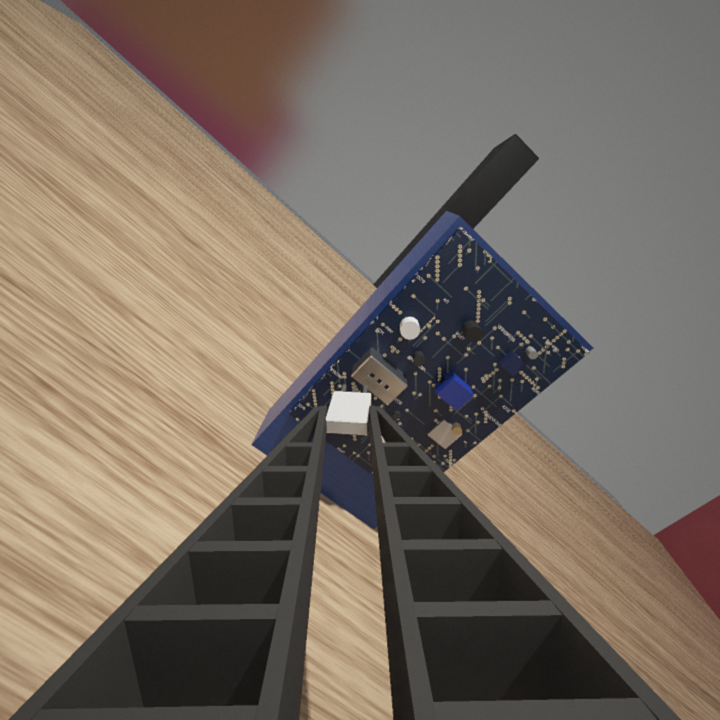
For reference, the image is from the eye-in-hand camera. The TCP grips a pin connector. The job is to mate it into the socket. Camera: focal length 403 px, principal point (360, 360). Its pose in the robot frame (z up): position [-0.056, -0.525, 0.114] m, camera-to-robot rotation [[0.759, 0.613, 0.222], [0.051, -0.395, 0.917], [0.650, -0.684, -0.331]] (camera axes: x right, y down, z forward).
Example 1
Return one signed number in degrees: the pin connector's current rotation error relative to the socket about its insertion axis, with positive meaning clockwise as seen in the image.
-40

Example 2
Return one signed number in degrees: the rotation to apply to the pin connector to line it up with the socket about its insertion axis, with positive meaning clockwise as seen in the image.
40

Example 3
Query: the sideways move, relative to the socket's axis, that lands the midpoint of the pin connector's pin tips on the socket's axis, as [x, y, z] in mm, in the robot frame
[8.7, 0.0, 2.2]

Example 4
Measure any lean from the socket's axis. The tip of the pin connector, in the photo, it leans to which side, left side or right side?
right

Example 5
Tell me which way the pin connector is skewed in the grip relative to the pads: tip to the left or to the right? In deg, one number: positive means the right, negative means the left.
7

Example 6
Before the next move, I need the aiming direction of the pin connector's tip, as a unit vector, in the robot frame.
[0.01, 1.00, 0.05]

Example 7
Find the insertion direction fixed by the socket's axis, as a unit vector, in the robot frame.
[0.00, 1.00, 0.00]

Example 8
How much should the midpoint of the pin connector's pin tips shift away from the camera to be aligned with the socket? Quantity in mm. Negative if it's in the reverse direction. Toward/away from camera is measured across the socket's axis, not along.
3

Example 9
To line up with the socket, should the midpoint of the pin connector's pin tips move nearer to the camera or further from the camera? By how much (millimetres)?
3 mm further
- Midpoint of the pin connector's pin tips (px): (355, 386)
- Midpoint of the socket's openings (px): (379, 381)
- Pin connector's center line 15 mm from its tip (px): (349, 410)
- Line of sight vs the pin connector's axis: 29°
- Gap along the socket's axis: 12 mm
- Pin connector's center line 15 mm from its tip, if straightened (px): (351, 409)
